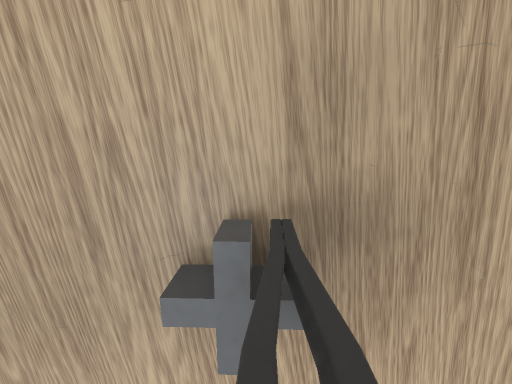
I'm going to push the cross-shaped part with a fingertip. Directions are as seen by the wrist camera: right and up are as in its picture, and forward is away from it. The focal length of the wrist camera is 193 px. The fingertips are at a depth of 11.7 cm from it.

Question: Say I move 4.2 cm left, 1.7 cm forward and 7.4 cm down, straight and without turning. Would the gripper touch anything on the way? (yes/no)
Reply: yes

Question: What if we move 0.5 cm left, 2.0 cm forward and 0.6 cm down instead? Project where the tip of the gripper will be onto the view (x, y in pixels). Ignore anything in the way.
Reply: (269, 234)

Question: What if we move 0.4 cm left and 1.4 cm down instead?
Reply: (273, 253)
